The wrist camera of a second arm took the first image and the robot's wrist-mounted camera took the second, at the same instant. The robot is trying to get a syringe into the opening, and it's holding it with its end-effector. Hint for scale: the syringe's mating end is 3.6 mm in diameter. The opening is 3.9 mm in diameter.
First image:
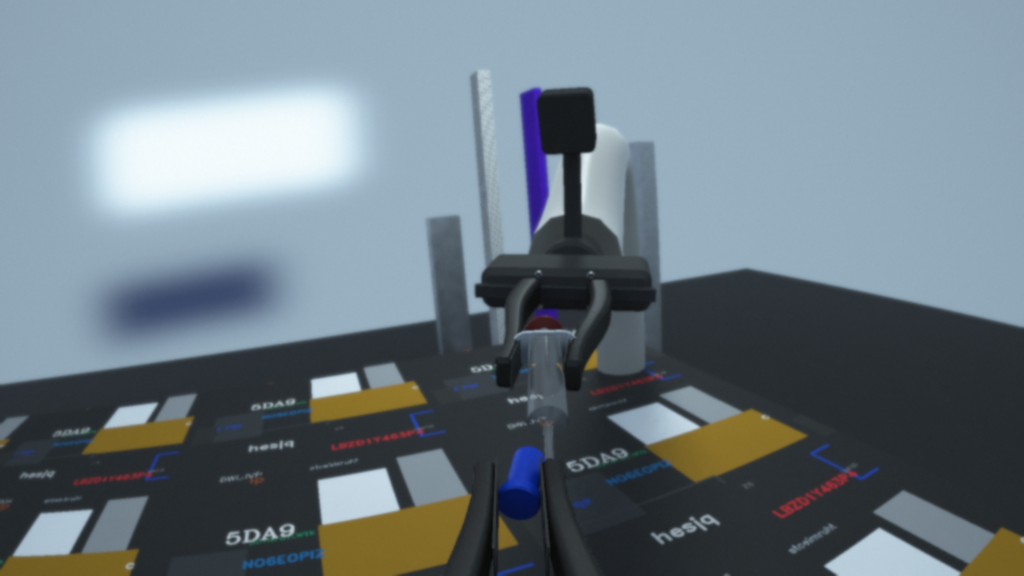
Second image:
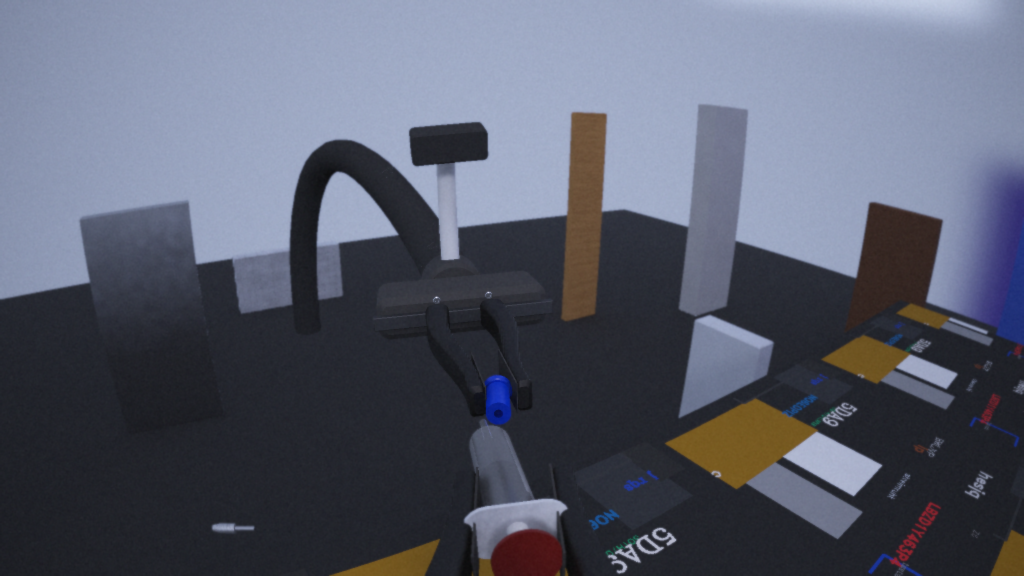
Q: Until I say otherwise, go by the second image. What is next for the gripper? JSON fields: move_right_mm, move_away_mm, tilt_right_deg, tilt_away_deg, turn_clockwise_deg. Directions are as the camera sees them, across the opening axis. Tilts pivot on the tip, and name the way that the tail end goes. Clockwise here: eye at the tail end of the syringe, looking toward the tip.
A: {"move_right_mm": 6.6, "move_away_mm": -2.4, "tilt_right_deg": -7, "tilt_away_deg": 7, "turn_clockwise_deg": 0}
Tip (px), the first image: (549, 461)
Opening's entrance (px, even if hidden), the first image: (529, 459)
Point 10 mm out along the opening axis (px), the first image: (532, 444)
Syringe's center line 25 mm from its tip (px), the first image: (547, 419)
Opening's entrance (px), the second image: (498, 413)
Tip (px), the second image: (482, 422)
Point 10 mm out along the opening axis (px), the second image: (499, 425)
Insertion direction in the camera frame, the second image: [-0.04, -0.26, 0.96]
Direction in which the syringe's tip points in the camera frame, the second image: [-0.16, -0.14, 0.98]
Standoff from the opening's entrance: 3 mm
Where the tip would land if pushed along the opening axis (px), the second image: (483, 418)
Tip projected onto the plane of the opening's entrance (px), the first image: (548, 465)
